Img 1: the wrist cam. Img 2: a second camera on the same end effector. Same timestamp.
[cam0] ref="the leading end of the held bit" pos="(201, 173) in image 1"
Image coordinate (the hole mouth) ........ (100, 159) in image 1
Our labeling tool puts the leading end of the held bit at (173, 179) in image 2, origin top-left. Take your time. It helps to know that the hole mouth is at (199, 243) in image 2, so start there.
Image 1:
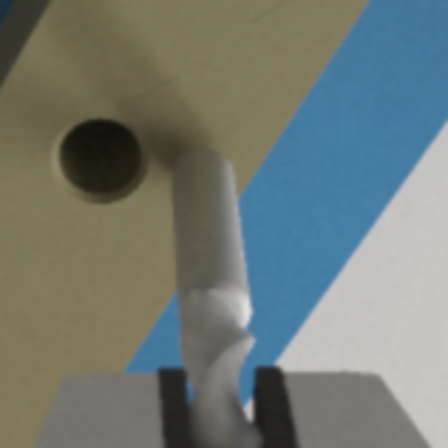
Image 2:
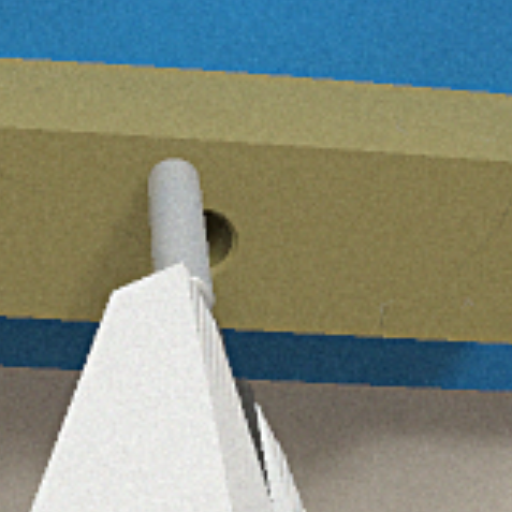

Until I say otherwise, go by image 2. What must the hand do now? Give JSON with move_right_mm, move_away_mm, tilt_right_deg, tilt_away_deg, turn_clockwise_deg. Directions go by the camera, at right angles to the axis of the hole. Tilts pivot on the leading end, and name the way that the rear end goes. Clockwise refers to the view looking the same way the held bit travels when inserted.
{"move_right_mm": 2.5, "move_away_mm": 10.6, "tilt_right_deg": 0, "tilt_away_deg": -1, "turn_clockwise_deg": 0}
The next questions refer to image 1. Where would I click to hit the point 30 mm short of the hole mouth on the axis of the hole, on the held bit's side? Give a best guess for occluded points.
(99, 294)
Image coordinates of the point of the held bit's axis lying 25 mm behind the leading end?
(211, 282)
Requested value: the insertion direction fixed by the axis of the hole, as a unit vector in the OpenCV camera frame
[-0.01, -0.48, 0.88]
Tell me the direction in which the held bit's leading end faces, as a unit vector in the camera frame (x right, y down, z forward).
[0.00, -0.47, 0.88]
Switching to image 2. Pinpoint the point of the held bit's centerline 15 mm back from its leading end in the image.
(178, 234)
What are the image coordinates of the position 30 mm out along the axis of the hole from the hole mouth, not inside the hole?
(214, 363)
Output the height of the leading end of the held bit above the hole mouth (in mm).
1.4 mm
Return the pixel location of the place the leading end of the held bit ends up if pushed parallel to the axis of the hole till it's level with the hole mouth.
(172, 174)
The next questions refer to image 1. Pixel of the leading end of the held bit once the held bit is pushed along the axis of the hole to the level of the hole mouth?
(201, 168)
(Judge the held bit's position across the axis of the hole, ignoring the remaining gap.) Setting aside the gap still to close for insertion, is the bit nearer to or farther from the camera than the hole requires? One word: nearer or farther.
farther
